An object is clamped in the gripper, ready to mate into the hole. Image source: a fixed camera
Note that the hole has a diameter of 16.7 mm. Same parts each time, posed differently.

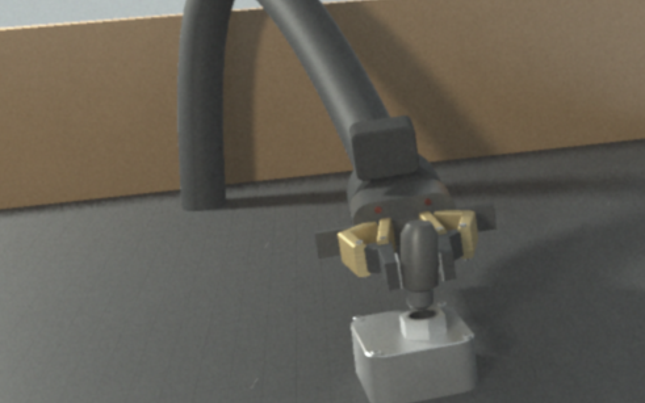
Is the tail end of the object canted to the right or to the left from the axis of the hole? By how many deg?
5 degrees right

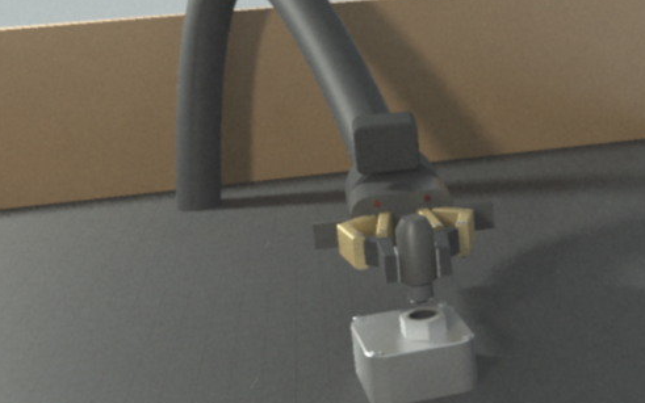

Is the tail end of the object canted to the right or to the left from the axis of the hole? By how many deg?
0 degrees
